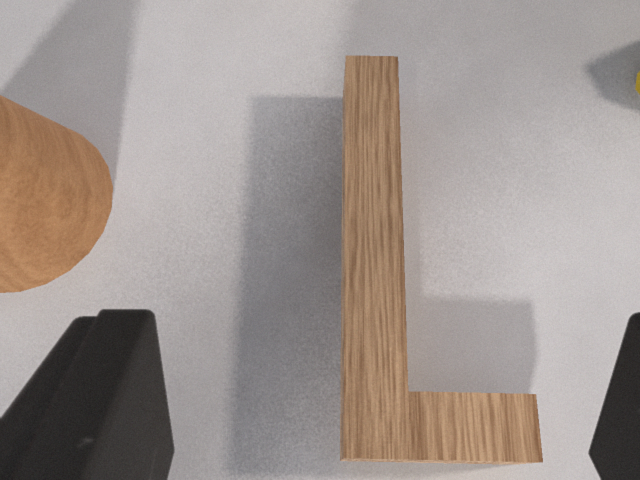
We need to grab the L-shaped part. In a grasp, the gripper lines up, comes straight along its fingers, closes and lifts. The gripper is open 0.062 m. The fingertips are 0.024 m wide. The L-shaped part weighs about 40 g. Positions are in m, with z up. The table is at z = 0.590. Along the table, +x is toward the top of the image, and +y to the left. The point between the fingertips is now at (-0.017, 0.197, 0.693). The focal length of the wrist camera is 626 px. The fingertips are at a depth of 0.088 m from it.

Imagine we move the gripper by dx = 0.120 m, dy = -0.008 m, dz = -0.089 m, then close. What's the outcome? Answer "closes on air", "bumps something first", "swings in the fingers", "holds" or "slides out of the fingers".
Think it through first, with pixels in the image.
Open fingertips: (278, 66) and (459, 68)
Their height above the table: 0.014 m
Way in: clear.
The fingers overlap it by 0.030 m from their tips.
Width at the pads: 0.017 m
Once gripped, the pads press on it head-on.
Weight: about 40 g
Center of mass: (389, 283)
The pads can hold that.
Answer: holds

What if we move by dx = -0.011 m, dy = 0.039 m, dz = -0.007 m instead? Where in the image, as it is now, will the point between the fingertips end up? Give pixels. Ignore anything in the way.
(114, 473)

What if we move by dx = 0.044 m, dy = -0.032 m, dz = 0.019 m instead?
(621, 43)

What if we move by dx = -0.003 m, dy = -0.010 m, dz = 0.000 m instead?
(456, 410)

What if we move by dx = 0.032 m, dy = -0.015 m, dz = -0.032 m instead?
(434, 249)
